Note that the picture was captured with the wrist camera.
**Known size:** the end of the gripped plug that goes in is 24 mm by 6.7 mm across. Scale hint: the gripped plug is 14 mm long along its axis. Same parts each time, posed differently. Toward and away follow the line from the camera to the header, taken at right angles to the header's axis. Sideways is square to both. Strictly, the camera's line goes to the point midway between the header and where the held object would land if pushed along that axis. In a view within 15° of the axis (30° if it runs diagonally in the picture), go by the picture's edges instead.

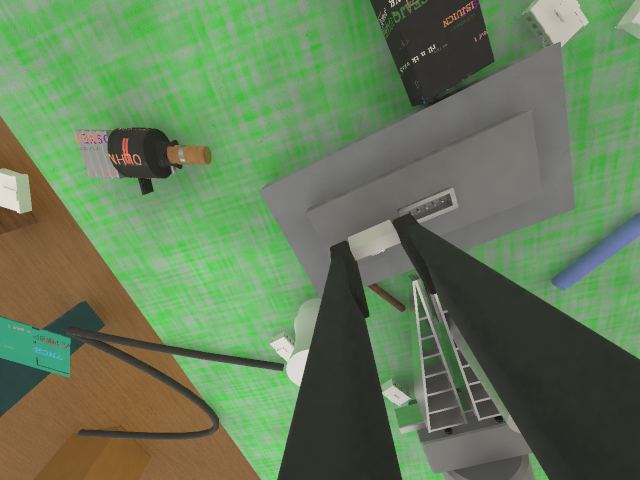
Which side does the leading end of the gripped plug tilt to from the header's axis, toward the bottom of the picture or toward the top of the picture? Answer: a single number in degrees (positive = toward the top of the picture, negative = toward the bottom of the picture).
5
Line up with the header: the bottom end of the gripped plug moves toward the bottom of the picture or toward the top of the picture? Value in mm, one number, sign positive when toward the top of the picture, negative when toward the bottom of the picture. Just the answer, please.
14
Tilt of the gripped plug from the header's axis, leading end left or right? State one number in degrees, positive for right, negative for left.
-2
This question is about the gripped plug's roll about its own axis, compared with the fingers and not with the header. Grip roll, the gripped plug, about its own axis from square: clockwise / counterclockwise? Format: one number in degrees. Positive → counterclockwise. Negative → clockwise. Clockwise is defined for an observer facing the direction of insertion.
0
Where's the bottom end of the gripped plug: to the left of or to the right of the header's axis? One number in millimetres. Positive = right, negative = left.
-29
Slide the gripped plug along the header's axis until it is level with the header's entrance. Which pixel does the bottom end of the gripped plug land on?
[370, 233]
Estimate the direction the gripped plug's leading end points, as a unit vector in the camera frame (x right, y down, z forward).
[0.00, -0.47, 0.88]

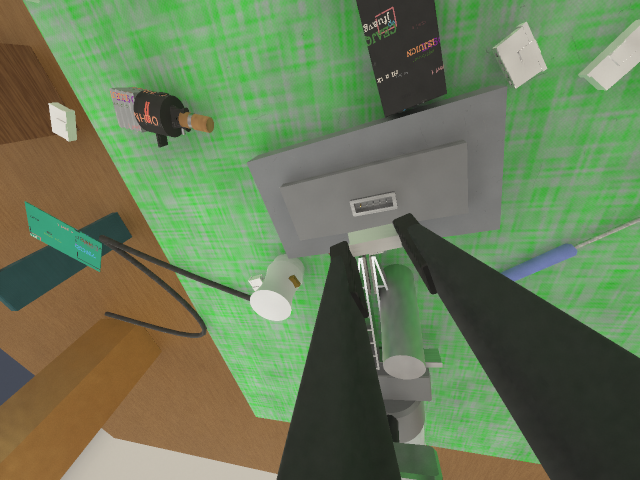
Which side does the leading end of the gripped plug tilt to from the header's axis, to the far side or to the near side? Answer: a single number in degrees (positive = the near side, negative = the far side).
-4
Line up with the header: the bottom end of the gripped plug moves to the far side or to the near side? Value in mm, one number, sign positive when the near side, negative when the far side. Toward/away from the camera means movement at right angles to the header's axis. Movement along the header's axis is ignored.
2
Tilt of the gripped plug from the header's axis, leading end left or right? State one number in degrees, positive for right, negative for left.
-11
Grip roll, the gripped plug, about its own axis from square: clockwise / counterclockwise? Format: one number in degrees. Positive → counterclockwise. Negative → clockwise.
-13
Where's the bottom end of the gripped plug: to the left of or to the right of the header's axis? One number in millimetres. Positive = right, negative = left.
-1
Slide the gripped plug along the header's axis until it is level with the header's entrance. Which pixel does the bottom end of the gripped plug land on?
[371, 208]
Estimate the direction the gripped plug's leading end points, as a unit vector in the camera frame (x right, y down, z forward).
[0.00, -0.47, 0.88]

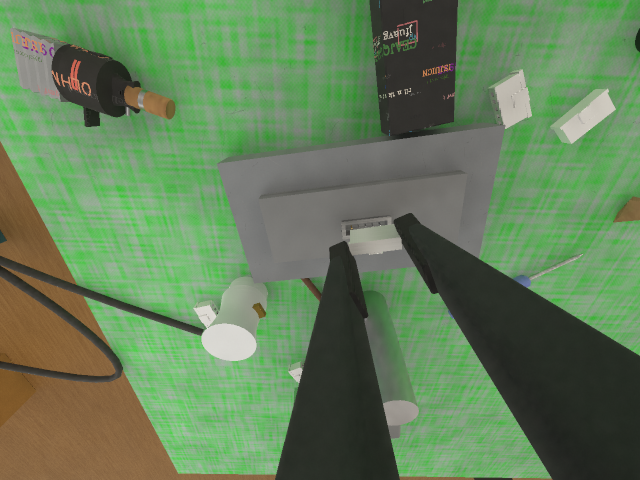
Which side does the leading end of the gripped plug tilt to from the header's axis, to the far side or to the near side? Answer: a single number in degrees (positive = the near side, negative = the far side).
1
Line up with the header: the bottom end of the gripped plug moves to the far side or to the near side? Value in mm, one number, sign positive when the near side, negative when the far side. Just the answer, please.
-2
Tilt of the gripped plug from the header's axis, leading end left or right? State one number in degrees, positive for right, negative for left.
7
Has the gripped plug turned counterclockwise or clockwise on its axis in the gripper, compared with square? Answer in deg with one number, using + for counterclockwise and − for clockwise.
-14
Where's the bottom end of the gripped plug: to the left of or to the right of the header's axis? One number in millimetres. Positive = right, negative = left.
2
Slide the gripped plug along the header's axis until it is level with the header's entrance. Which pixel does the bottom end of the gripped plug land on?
[369, 224]
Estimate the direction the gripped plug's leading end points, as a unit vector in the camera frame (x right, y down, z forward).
[0.10, -0.53, 0.84]

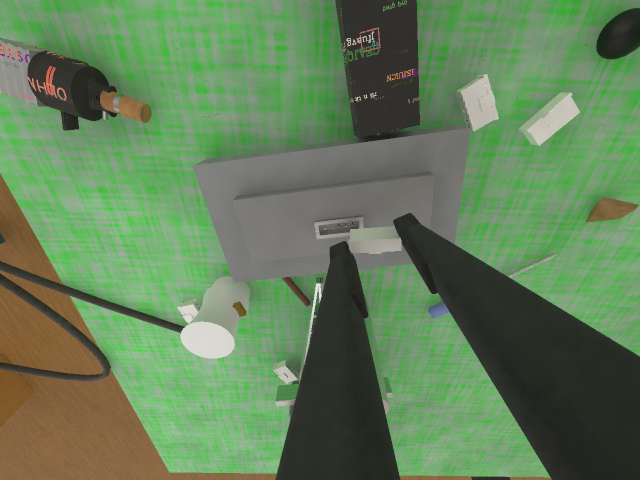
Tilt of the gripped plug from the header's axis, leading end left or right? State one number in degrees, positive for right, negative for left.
7
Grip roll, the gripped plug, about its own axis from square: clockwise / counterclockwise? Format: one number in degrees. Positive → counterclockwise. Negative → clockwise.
-19
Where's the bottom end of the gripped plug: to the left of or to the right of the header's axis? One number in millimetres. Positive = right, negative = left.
18
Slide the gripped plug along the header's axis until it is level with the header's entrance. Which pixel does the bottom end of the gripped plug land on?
[368, 222]
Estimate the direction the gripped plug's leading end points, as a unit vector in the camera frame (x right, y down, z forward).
[0.12, -0.49, 0.87]
